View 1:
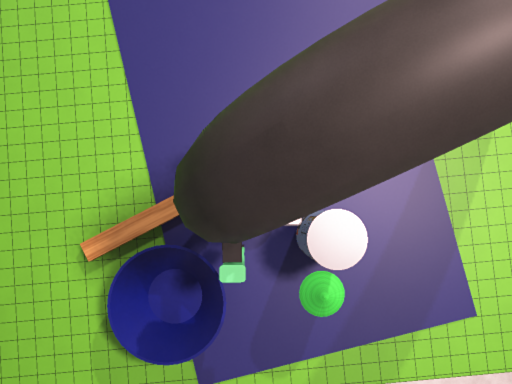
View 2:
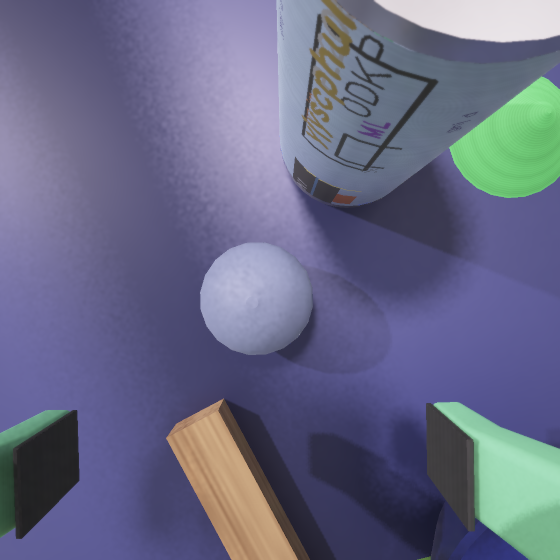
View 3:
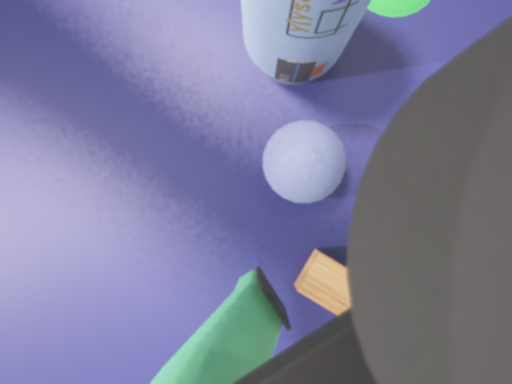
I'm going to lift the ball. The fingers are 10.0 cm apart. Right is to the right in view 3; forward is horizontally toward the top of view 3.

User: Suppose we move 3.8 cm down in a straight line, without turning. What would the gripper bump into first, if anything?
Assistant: Nothing
